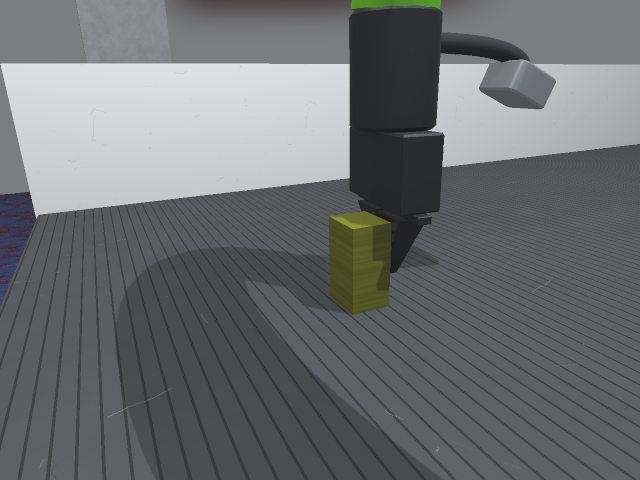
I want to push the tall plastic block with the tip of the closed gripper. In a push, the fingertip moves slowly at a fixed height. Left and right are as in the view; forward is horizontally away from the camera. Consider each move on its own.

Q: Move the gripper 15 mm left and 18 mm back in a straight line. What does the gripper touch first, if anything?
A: The tall plastic block

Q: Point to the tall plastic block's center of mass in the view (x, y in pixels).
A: (358, 261)

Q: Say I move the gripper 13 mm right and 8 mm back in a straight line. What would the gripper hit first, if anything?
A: Nothing

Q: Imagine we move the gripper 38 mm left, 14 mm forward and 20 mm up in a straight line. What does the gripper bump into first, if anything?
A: The tall plastic block

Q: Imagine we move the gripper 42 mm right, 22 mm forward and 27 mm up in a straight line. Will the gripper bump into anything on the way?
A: No.
